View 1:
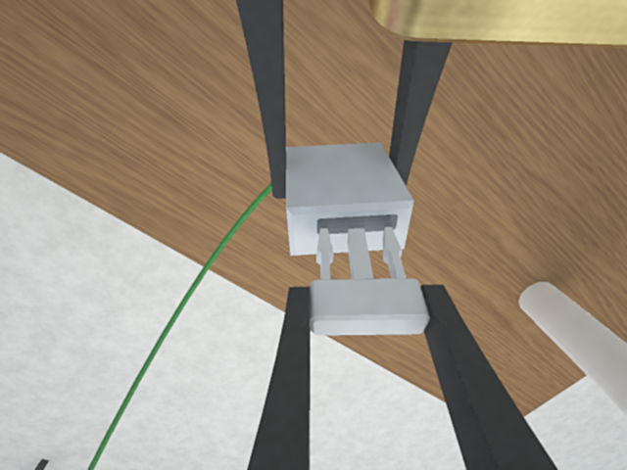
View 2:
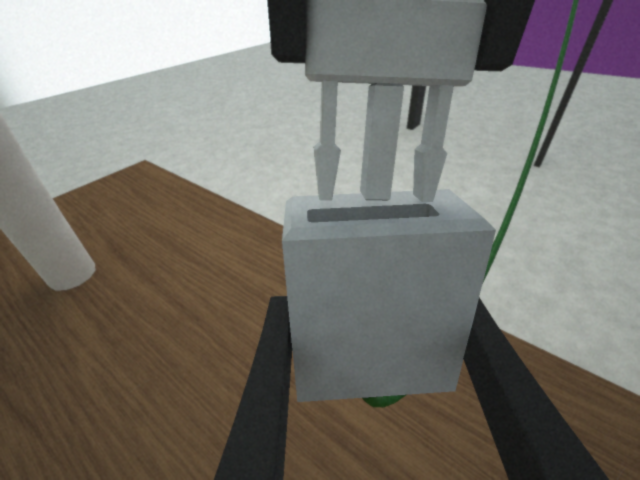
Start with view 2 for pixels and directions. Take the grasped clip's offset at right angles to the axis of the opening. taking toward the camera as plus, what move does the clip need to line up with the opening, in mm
+2.5 mm
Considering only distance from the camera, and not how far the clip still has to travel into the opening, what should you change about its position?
Move it closer to the camera
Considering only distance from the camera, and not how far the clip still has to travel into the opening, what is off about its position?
It is too far from the camera
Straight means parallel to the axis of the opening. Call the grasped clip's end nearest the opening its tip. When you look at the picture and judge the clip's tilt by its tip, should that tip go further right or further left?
The tip should go further right.
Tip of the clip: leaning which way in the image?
Left
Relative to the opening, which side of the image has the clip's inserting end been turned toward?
Left
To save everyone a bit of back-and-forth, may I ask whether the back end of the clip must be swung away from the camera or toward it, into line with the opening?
Toward
